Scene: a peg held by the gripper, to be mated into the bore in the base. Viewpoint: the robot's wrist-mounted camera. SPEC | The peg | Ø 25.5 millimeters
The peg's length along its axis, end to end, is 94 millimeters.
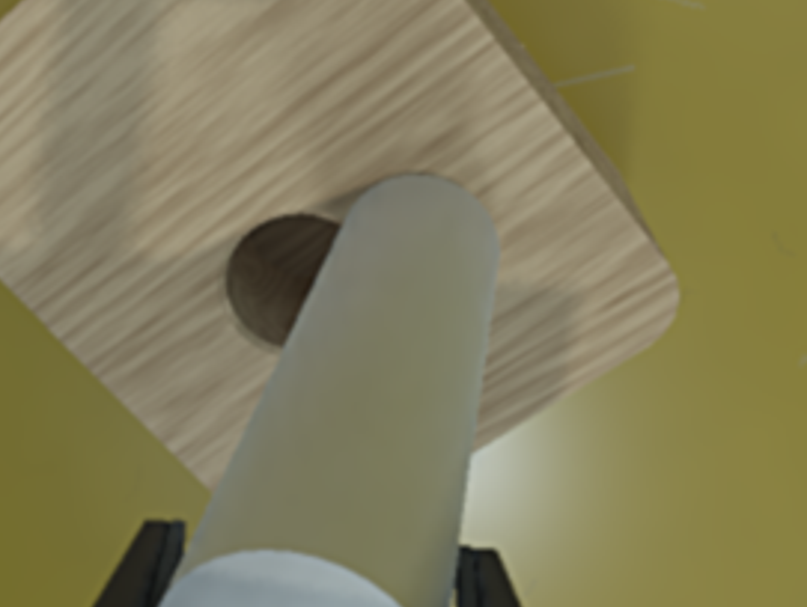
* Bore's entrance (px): (300, 286)
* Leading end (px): (419, 249)
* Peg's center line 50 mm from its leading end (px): (370, 410)
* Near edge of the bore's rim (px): (301, 216)
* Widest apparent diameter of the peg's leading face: 159 px
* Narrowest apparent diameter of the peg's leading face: 144 px
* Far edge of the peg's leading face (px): (414, 320)
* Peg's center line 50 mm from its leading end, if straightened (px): (432, 421)
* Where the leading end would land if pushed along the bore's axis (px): (418, 241)
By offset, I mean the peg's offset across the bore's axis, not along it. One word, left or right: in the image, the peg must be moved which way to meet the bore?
left
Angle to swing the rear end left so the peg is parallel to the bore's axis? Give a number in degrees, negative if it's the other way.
-9
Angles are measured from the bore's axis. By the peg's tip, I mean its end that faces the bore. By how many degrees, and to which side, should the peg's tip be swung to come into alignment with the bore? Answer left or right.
9 degrees, left
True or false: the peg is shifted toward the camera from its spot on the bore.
True
